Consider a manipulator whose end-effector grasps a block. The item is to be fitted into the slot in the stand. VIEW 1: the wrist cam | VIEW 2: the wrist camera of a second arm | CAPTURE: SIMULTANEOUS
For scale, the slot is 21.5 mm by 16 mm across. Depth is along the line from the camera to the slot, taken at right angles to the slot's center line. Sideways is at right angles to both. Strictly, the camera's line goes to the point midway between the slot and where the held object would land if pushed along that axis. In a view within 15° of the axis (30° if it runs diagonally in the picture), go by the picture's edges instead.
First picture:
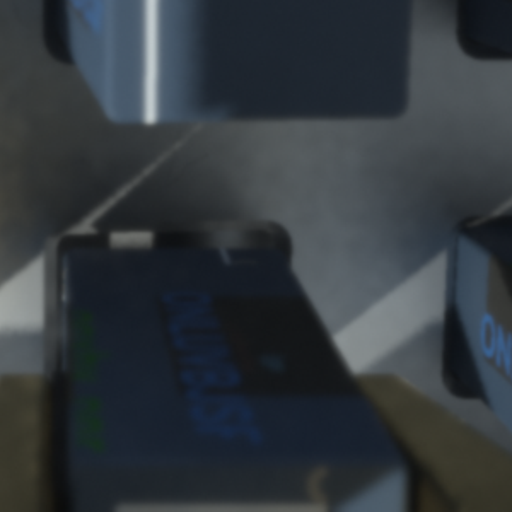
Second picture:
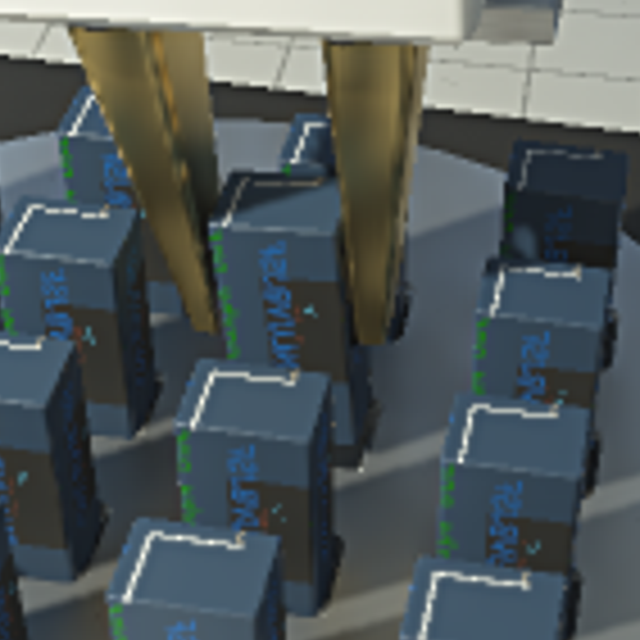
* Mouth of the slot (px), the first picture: (167, 315)
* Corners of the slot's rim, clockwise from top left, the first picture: (57, 237), (278, 233), (275, 391), (57, 397)
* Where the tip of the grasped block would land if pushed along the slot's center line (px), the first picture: (168, 314)
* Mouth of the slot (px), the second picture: (307, 425)
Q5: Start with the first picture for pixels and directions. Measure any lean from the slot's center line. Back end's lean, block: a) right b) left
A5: b
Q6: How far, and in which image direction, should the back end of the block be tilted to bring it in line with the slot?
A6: 4° to the right
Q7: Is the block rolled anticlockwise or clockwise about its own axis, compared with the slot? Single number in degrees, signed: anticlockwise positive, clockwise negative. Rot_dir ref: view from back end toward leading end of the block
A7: 0
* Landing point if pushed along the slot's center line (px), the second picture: (308, 425)
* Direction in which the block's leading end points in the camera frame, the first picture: [0.00, -0.14, 0.99]
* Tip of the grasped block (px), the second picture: (307, 412)
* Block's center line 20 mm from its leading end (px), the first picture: (195, 410)
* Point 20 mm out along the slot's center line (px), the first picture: (205, 396)
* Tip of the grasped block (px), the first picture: (173, 325)
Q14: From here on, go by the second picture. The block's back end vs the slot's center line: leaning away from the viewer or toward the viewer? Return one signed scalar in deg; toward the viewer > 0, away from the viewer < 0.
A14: -1
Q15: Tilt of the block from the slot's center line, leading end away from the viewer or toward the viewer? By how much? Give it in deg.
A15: 1° toward
